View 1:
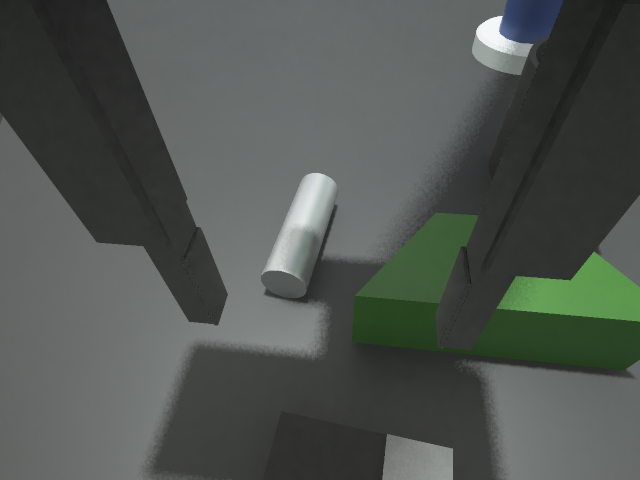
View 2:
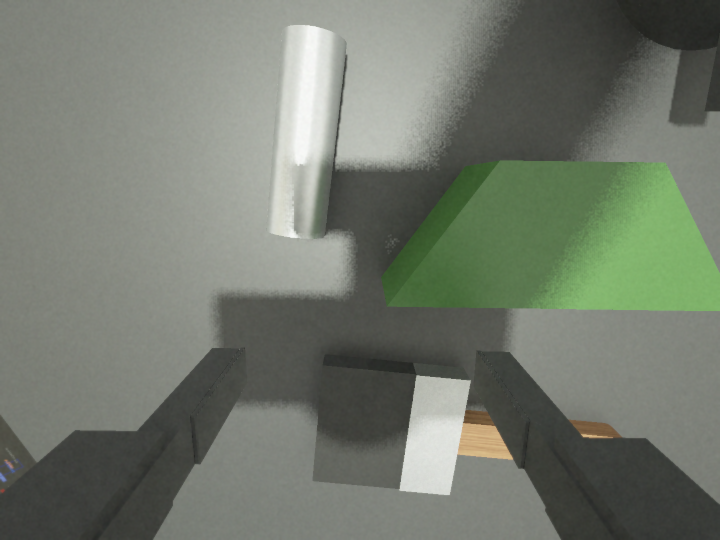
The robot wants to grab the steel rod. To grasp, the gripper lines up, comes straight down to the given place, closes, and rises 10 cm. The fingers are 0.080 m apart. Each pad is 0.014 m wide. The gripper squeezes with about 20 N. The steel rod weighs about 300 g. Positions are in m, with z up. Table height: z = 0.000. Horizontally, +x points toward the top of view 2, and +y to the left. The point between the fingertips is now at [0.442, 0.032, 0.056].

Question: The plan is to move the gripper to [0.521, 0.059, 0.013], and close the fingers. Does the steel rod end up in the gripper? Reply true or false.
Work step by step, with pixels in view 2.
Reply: Open fingertips: [199, 140] and [392, 142]
Their height above the table: 0.013 m
Way in: clear.
The fingers overlap it by 0.013 m from their tips.
Width at the pads: 0.026 m
Once gripped, the pads press on it head-on.
Weight: about 300 g
Center of mass: [304, 141], 0.000 m horizontally from the middle of where it's gripped
The pads can hold that.
Answer: true
